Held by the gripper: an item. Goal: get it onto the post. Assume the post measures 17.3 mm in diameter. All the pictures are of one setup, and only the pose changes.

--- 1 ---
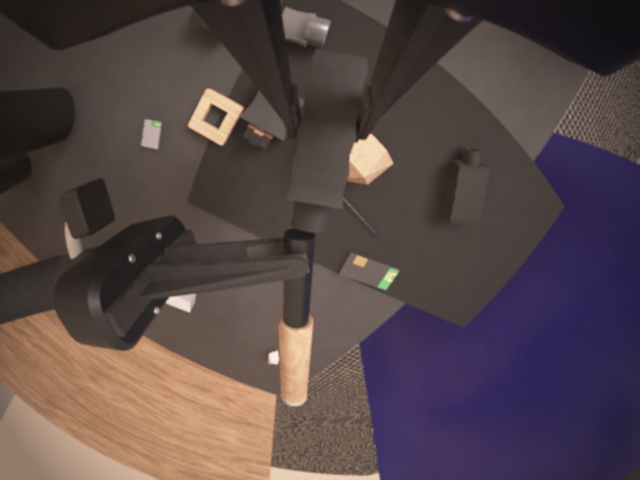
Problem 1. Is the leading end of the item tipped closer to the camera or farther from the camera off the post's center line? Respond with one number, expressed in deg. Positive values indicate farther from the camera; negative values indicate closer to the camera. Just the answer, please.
-6.2
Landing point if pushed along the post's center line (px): (309, 234)

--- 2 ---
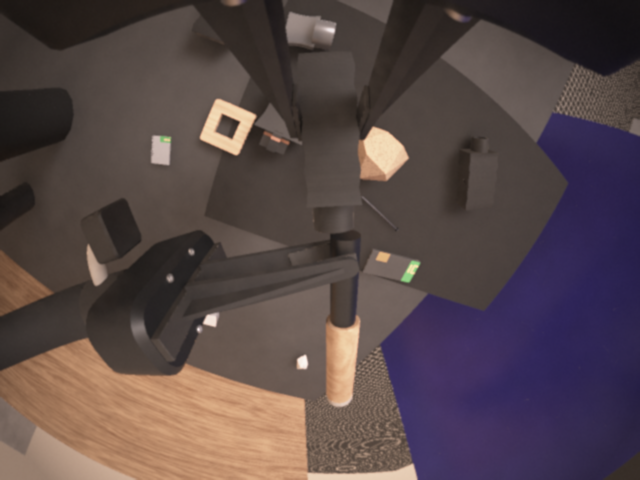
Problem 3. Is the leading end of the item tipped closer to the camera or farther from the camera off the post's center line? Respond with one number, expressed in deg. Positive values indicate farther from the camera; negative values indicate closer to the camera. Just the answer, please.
-4.4
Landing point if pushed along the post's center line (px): (333, 235)

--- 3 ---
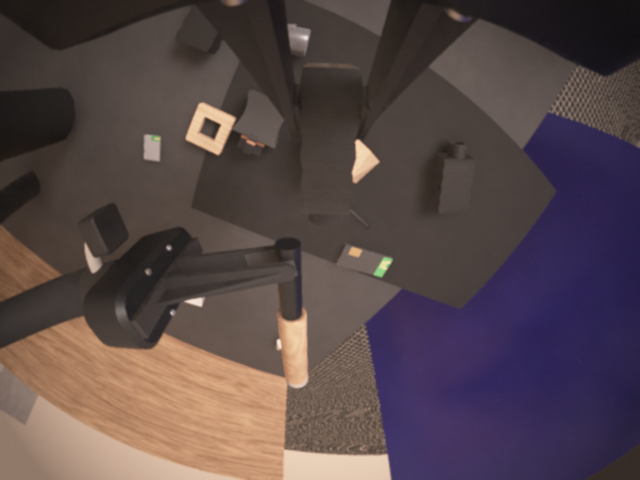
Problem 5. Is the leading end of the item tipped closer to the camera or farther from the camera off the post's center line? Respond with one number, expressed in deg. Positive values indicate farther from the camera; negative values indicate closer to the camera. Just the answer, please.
12.3
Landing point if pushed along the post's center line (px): (323, 243)

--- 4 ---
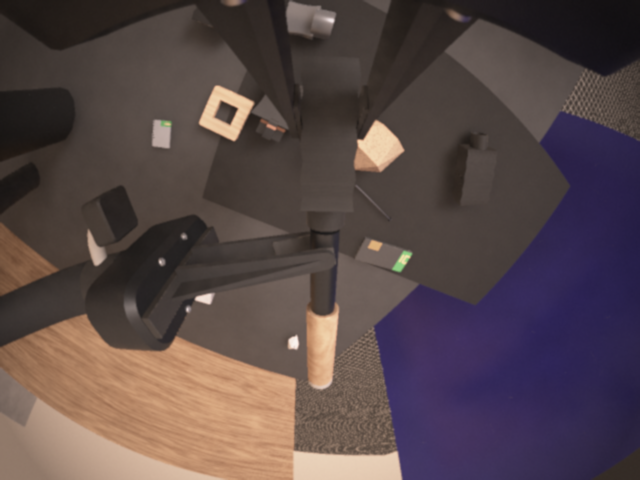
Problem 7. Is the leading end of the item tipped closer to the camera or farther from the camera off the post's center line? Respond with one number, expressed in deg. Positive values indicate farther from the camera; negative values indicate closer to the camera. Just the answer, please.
0.0
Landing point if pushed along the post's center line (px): (325, 228)

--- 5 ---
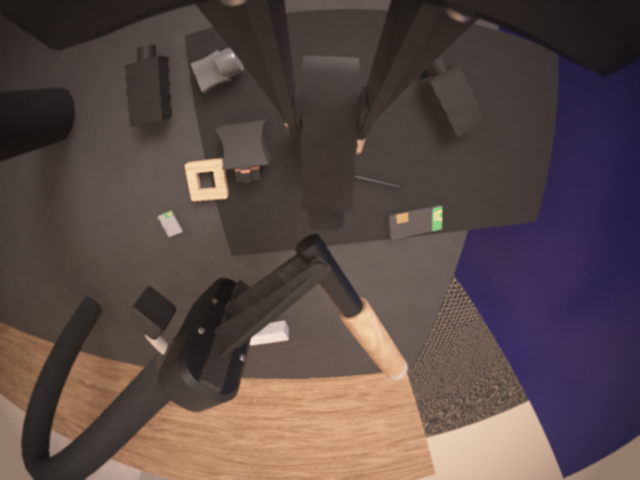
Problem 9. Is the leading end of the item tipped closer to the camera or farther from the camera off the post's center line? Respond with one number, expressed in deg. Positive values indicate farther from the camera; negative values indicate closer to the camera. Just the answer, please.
9.5
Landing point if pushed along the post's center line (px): (330, 231)

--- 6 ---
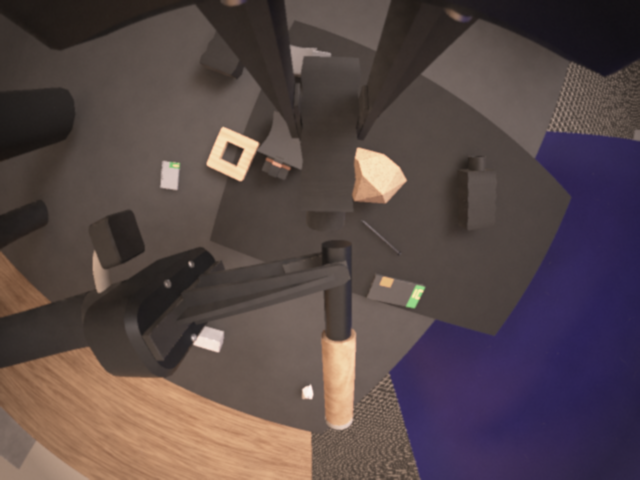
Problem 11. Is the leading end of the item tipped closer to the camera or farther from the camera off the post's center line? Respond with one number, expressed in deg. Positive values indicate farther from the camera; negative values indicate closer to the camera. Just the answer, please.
13.0
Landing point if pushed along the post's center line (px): (326, 242)

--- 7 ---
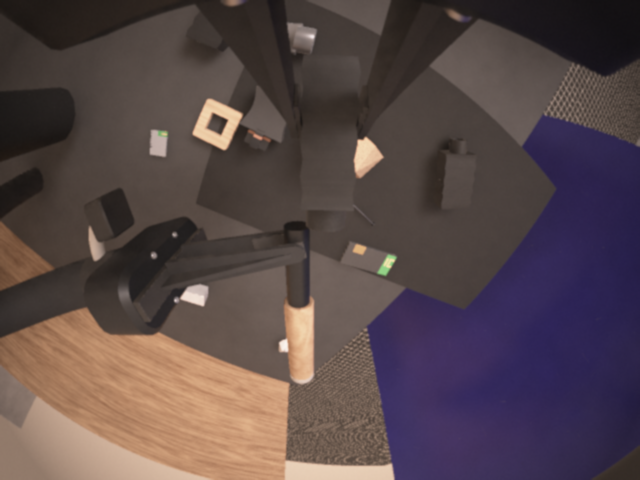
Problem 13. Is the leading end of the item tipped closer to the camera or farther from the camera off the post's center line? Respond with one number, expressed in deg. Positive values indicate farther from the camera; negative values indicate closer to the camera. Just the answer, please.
0.0
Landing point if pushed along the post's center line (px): (324, 238)
